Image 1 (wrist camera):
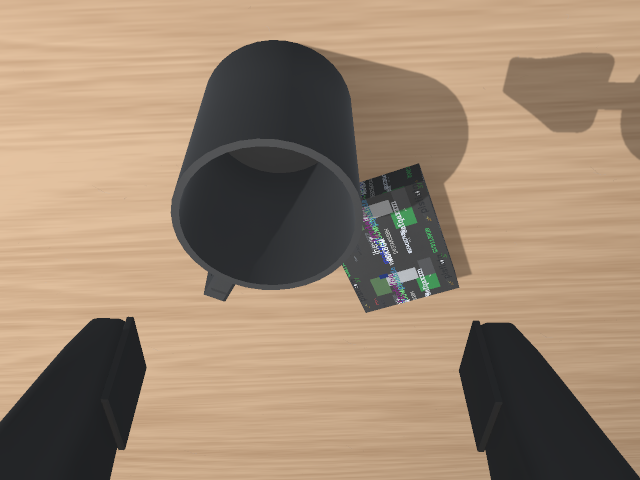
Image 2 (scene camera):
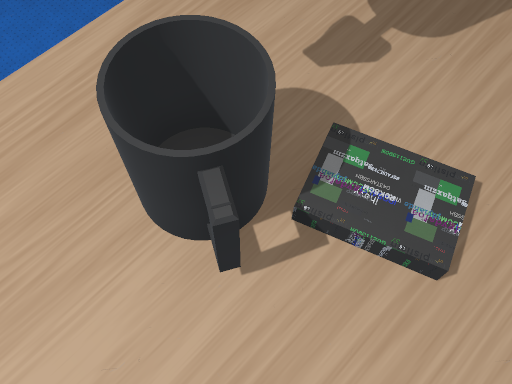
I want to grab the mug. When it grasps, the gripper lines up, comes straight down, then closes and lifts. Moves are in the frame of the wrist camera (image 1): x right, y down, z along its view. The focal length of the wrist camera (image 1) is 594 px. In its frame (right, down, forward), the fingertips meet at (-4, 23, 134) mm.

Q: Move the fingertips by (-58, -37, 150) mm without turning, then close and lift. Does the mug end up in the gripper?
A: Yes.

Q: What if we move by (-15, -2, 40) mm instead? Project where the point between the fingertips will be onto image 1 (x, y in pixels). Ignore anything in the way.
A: (256, 314)

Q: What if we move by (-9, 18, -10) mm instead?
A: (260, 437)

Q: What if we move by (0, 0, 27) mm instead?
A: (306, 326)

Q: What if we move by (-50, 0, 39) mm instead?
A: (135, 320)
